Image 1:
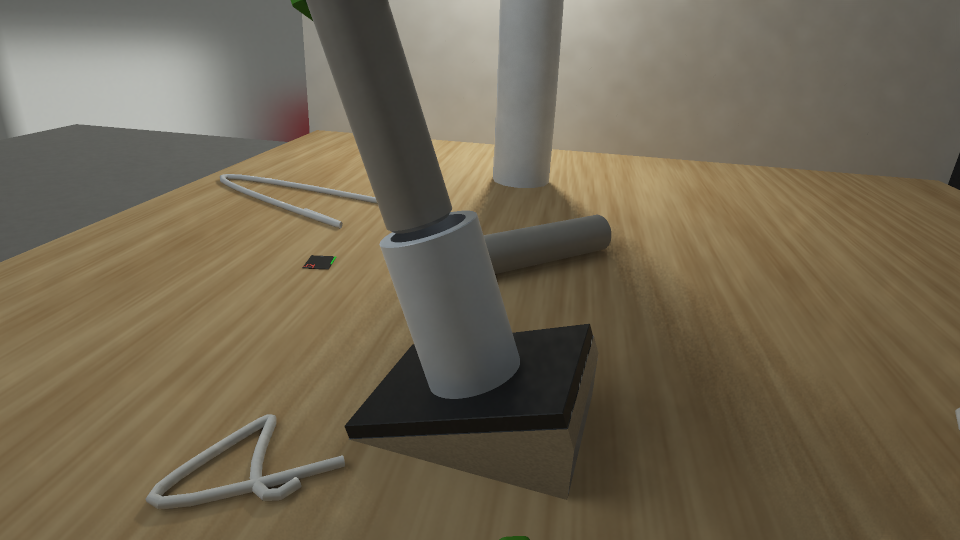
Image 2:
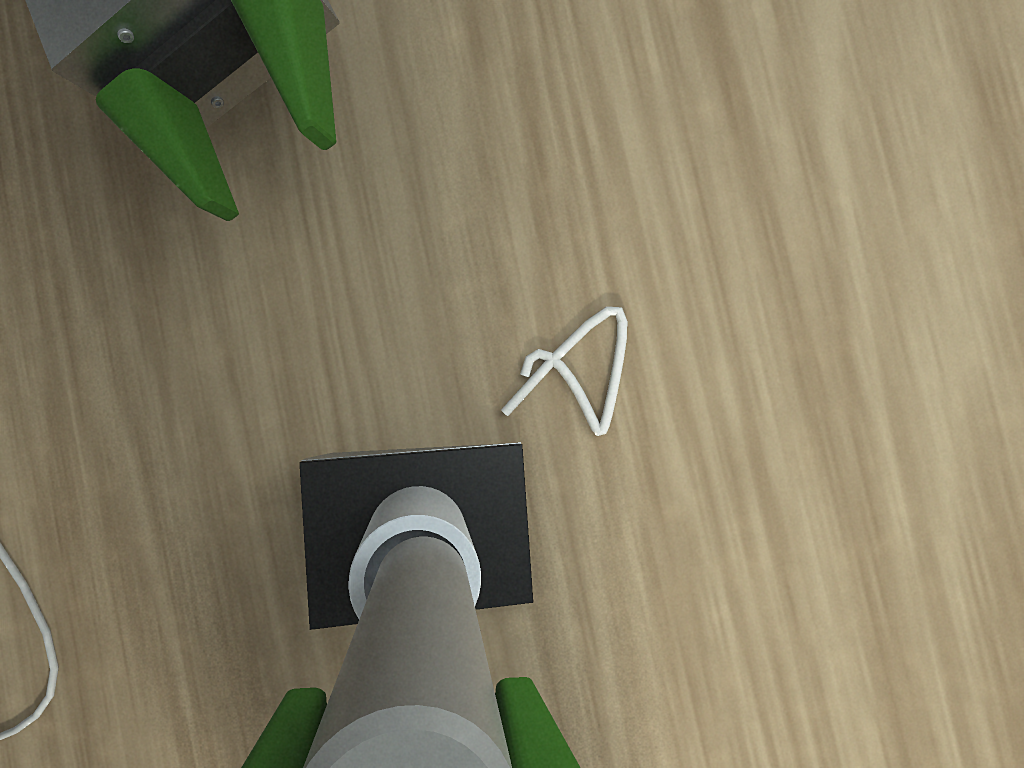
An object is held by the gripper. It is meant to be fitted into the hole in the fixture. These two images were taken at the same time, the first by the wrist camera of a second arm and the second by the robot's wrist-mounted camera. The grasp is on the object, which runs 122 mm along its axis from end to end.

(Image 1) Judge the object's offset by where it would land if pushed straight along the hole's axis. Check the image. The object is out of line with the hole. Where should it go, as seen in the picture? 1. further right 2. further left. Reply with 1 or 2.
1
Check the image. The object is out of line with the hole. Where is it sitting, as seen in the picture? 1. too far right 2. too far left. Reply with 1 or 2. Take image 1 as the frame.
2
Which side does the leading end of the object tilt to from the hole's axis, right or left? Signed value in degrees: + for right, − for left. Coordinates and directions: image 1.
0
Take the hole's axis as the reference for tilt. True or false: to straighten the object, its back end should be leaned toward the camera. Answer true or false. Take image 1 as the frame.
false
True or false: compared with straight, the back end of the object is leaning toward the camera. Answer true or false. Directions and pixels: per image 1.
true
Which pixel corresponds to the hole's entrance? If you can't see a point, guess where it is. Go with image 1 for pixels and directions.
(428, 227)
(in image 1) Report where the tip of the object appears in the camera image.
(420, 222)
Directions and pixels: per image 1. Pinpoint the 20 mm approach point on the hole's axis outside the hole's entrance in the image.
(413, 182)
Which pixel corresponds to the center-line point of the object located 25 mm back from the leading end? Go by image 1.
(401, 164)
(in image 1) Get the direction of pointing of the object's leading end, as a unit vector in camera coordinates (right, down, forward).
[0.28, 0.91, 0.31]
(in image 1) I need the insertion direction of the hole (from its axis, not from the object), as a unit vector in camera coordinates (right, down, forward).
[0.28, 0.92, 0.27]
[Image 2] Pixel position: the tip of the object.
(422, 581)
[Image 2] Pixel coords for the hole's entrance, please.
(415, 581)
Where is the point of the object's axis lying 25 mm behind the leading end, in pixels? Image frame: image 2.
(420, 603)
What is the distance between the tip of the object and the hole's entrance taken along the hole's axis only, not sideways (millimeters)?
3.2
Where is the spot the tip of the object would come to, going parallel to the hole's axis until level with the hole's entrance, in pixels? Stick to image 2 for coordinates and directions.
(422, 578)
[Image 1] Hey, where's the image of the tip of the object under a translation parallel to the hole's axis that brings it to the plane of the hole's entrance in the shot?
(423, 229)
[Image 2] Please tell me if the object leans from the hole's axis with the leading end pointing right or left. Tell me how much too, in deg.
1° right
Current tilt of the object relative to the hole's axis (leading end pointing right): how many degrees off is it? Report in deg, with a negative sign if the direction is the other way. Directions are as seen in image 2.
1
